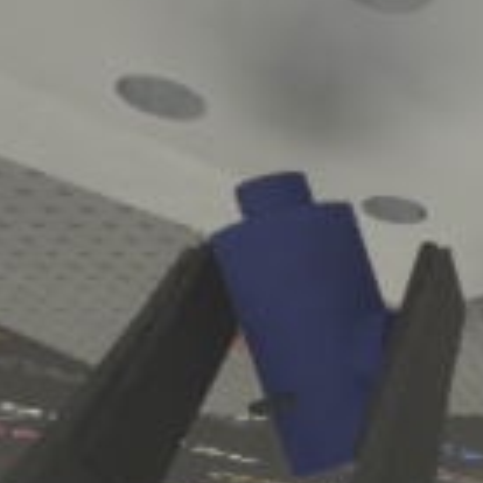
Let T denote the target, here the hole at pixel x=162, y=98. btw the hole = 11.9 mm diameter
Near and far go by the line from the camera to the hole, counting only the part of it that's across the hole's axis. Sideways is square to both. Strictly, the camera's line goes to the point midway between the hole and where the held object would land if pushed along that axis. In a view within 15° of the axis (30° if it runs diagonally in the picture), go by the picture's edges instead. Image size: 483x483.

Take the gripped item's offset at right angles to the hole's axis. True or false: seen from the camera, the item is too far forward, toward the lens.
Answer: False

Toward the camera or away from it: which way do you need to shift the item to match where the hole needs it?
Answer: Toward

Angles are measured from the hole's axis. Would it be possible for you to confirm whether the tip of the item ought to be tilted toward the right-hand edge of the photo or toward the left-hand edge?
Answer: It ought to be tilted toward the right-hand edge.

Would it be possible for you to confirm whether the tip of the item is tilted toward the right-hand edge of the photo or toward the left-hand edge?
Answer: It is tilted toward the left-hand edge.

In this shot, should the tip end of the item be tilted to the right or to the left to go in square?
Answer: It should be tilted to the right.

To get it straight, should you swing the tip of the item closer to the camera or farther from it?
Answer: farther

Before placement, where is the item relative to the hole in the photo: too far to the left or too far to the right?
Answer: It's too far to the right.

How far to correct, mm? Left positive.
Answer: 16.3 mm

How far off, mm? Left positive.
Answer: -16.3 mm
